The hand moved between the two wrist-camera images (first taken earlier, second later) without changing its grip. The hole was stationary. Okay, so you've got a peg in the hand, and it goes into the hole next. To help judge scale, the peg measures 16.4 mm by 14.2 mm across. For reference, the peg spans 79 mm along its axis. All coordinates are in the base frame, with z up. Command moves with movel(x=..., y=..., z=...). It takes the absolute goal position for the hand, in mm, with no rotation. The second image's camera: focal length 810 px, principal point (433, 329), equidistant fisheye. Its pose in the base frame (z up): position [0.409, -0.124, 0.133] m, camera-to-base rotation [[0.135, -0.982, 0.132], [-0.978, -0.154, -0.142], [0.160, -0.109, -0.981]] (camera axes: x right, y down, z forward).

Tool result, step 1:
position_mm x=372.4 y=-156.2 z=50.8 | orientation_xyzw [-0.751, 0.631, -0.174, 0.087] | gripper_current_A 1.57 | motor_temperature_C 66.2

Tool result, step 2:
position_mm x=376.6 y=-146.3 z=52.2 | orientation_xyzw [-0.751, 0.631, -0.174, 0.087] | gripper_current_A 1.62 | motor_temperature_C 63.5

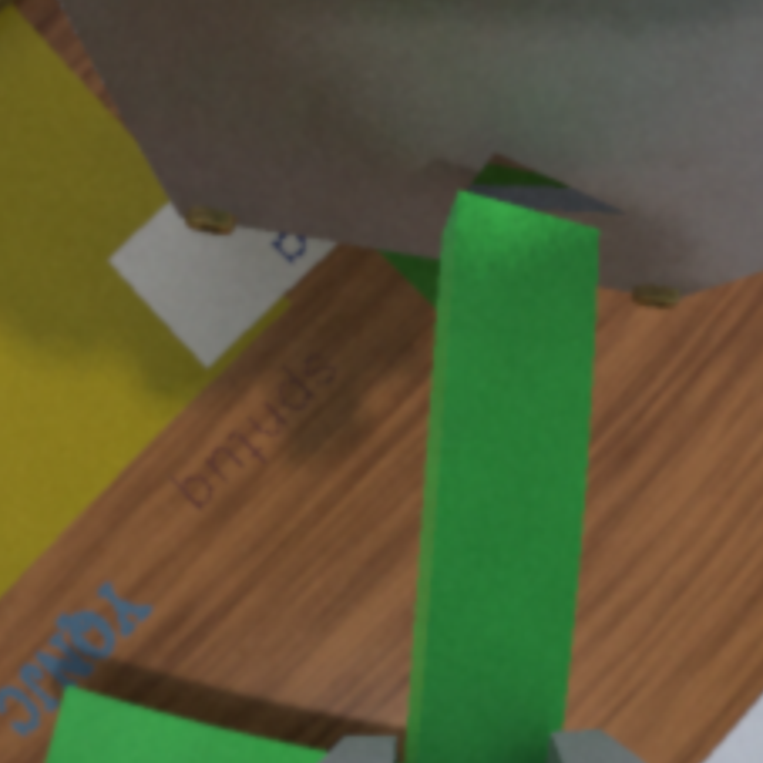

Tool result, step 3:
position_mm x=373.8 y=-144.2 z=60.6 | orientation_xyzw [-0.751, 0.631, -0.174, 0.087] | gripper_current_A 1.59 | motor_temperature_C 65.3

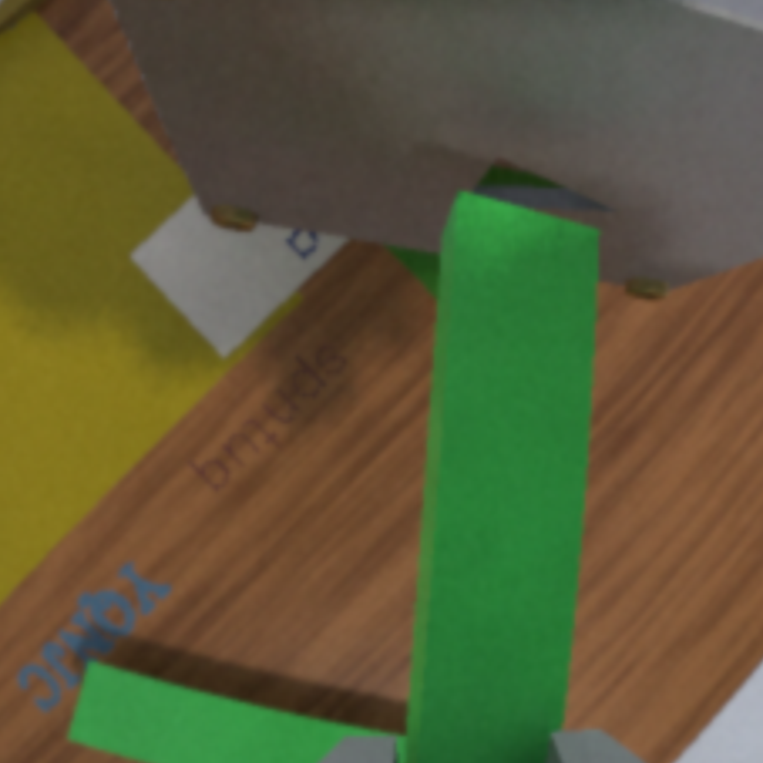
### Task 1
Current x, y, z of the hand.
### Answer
x=373.8 y=-144.2 z=60.6
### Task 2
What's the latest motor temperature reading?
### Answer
65.3 C
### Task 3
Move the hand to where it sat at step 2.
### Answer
movel(x=376.6, y=-146.3, z=52.2)
